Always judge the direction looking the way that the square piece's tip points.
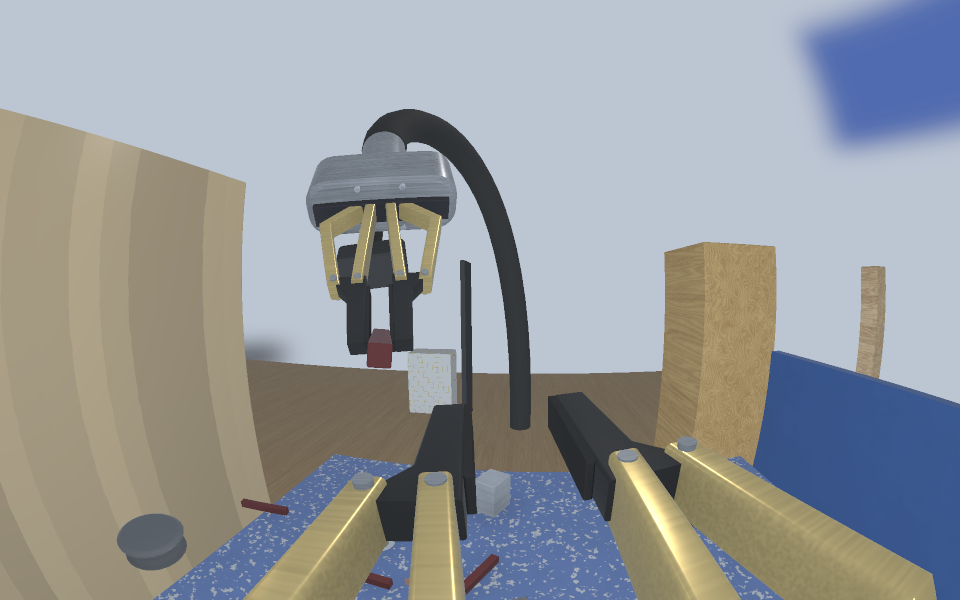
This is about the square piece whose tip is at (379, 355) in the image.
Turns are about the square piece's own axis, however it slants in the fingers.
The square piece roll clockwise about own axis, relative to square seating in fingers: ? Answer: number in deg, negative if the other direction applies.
-8
